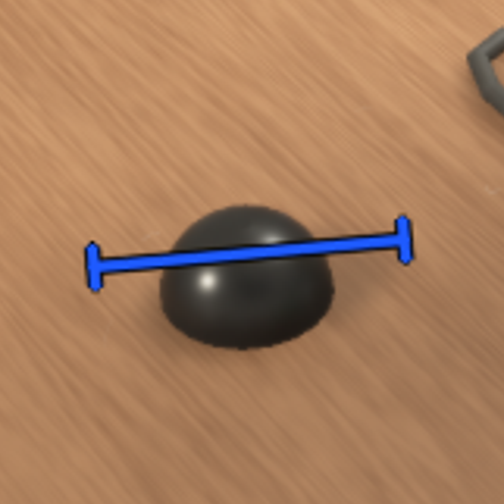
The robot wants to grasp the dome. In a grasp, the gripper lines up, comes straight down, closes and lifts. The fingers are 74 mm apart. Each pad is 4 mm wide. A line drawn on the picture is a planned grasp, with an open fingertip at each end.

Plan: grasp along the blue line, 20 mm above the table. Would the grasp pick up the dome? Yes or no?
No
